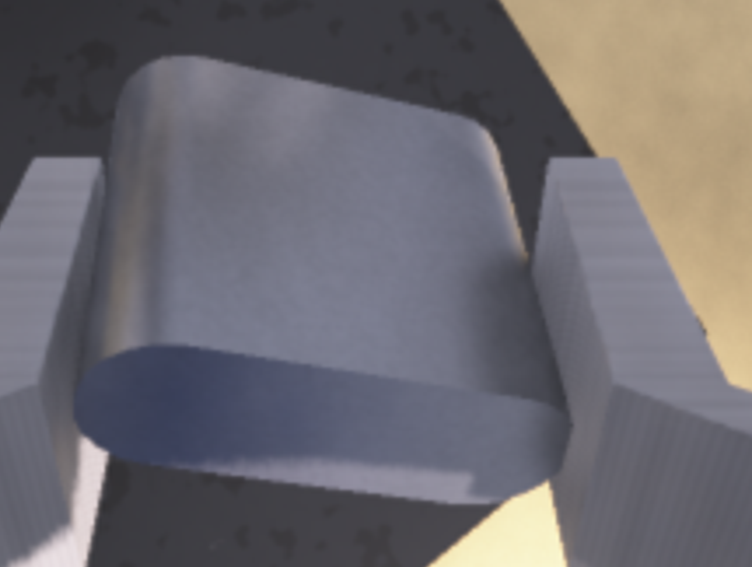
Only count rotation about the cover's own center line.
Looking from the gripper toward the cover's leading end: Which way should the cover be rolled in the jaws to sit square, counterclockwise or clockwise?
Counterclockwise
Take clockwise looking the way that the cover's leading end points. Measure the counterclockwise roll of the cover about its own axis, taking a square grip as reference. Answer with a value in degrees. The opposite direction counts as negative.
-18.1
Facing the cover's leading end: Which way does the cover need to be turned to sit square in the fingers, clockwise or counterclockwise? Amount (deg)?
Clockwise, 18.1°
